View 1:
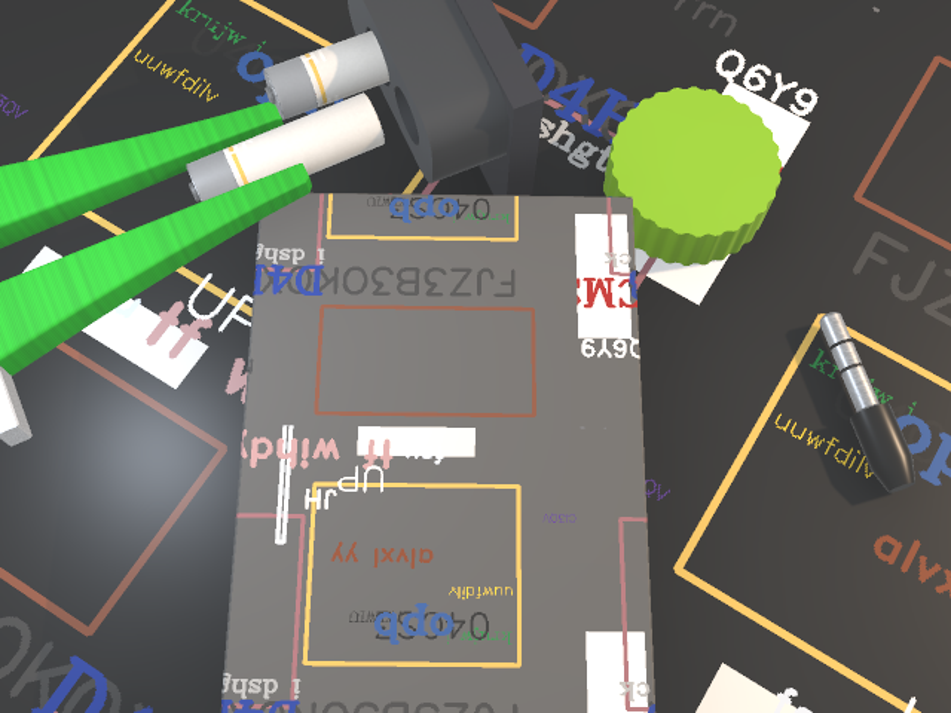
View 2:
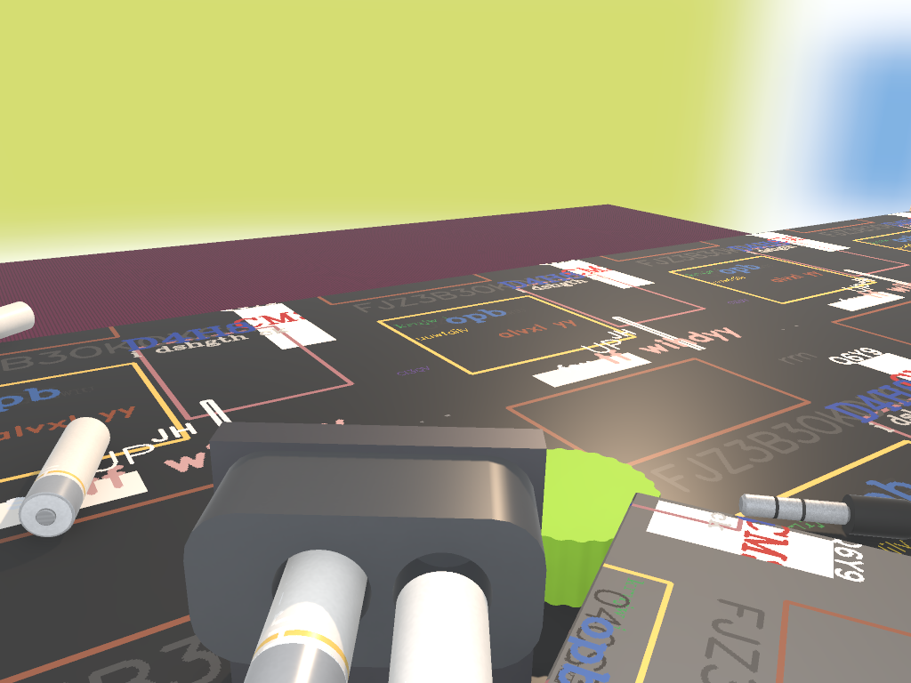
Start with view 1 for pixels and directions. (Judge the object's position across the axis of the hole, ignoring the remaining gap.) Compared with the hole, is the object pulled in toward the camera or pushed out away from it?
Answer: Pulled in

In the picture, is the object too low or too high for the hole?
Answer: It's too high in the picture.

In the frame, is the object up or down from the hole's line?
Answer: It's up from the line in the frame.

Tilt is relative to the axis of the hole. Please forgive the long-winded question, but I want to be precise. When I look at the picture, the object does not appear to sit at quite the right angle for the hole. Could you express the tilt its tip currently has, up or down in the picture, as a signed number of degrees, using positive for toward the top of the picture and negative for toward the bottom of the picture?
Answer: +2°

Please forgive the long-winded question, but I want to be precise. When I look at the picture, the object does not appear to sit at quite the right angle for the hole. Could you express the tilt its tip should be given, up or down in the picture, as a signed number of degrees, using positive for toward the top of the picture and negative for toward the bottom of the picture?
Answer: -2°

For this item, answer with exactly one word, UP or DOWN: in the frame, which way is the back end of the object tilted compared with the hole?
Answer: DOWN

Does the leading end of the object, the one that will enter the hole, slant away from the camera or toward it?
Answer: toward

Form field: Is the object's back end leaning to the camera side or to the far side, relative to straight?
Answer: The back end leans 2° to the far side.
